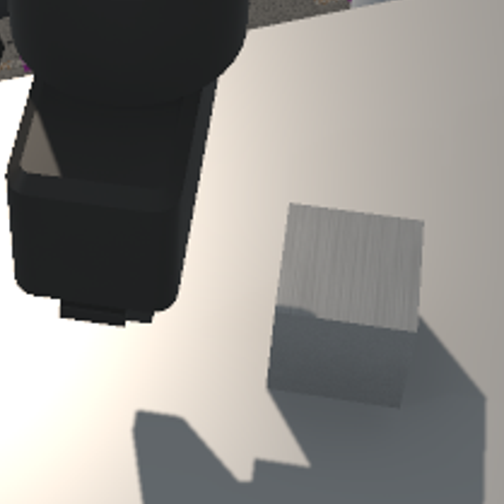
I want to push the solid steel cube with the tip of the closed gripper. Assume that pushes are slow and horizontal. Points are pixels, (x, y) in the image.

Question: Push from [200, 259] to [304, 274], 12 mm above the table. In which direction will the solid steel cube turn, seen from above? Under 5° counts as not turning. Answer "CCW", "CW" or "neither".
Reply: CW
